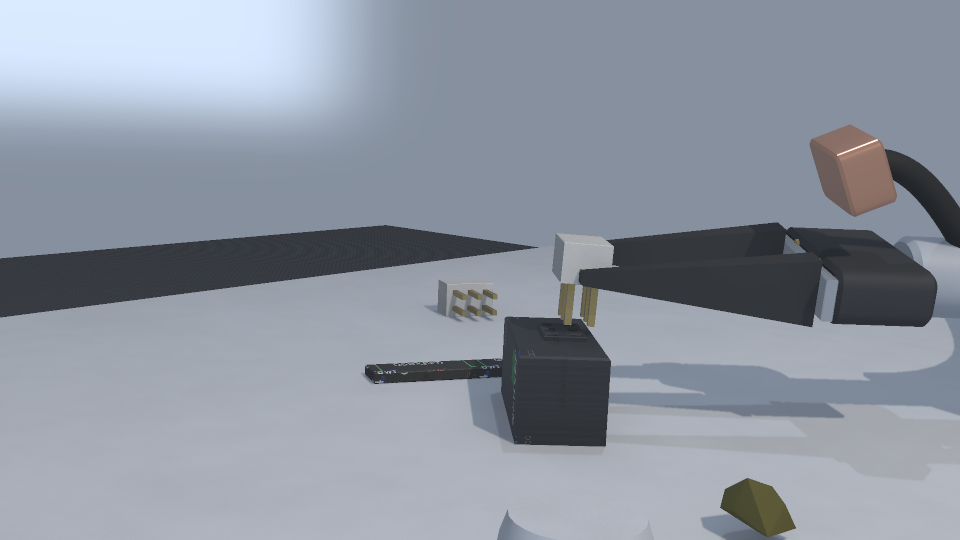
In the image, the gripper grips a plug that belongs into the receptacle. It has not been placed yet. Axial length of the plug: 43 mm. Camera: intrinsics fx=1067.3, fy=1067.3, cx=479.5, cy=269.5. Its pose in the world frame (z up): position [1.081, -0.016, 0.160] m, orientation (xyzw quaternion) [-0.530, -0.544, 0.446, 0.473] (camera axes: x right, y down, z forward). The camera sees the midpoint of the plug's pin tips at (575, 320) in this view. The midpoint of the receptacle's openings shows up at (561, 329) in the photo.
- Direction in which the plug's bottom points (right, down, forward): [-0.09, 0.98, 0.15]
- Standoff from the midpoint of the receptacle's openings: 4.0 mm
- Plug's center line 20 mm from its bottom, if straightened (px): (577, 282)
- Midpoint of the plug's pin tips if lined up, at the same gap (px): (561, 322)
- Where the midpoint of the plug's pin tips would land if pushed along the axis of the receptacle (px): (575, 327)

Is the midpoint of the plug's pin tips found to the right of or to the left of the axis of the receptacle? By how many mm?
7.1 mm right

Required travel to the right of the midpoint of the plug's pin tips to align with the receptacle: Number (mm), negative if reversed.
-7.1

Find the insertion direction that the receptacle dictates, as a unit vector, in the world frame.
[0.00, 0.00, -1.00]

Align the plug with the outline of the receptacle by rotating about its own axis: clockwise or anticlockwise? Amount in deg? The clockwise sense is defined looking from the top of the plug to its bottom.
0°

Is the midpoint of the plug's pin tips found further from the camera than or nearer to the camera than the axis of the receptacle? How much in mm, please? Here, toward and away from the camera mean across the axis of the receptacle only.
Unclear from this view: probably between 4.0 mm further and 15.0 mm further. A closer look or another angle would help.

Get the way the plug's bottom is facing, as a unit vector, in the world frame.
[0.00, -0.04, -1.00]

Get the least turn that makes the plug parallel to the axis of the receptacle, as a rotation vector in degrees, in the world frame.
[3, 0, 0]

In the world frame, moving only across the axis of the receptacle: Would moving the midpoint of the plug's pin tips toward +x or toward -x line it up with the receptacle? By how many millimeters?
Hard to tell from this view: probably between 2.0 mm +x and 12.0 mm +x. A closer look or another angle would help.

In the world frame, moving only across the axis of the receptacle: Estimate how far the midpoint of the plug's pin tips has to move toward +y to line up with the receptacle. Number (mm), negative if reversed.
-7.7
